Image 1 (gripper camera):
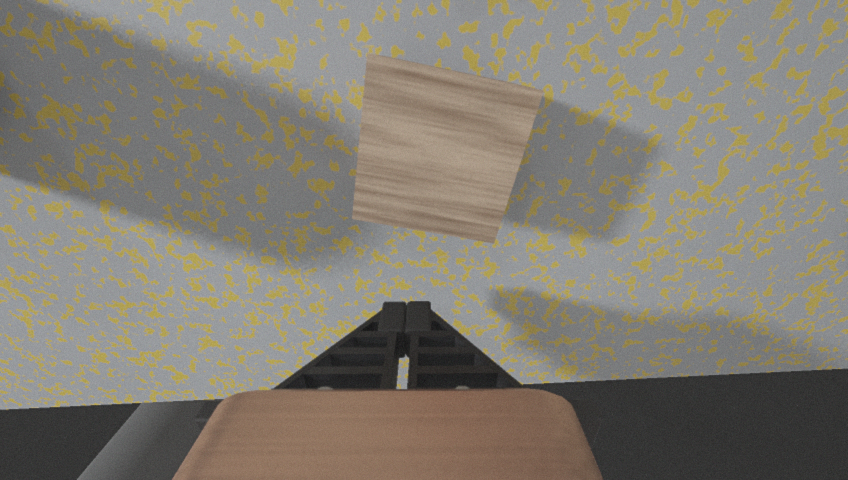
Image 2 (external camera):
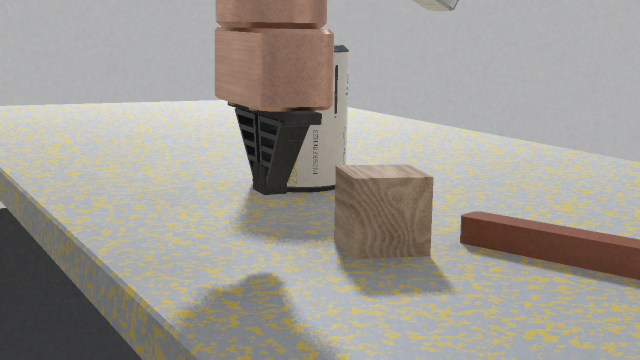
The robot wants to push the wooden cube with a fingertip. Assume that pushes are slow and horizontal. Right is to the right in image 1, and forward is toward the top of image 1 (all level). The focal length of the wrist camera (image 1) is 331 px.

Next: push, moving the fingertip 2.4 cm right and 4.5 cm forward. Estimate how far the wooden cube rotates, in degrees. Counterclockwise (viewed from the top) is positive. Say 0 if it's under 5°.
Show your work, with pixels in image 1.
The push goes from (407, 314) to (477, 209).
In image 1, it goes mostly up.
The center of mass is at (437, 143). Projected to the push's height, it's at (438, 152).
The push's line passes right of the center of mass.
Pushing up, right of the center of mass, turns it counterclockwise.
Answer: 18

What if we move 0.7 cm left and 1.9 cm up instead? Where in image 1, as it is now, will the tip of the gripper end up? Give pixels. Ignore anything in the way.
(384, 349)

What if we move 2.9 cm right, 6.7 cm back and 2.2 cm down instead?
(464, 382)

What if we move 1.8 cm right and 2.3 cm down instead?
(448, 280)

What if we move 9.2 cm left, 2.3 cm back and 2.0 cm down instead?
(221, 321)
